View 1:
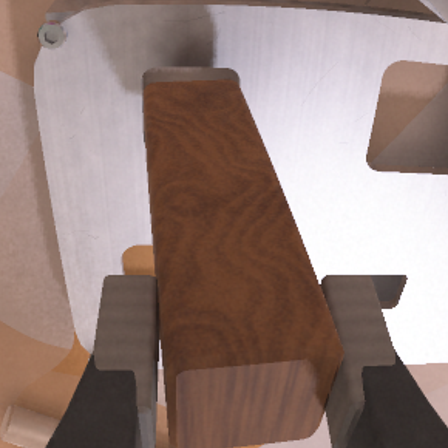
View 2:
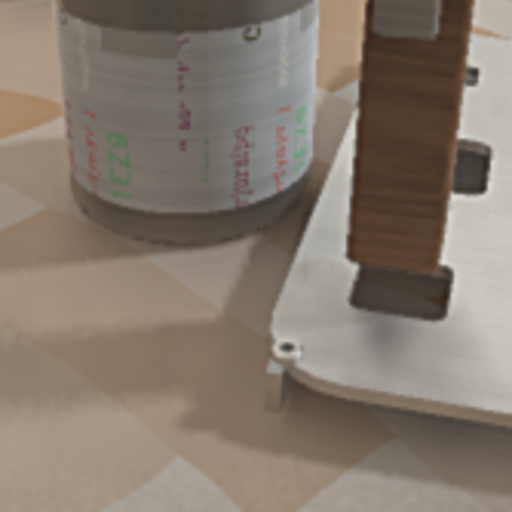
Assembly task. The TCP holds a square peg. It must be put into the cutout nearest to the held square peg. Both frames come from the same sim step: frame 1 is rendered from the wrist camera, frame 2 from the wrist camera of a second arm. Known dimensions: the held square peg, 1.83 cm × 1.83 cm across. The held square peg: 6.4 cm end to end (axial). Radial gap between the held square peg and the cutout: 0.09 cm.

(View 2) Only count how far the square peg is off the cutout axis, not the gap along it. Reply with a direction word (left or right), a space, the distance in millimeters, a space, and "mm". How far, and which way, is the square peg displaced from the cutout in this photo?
left 2.1 mm
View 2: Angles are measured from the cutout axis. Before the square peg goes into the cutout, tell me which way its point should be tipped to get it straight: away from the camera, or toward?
Away
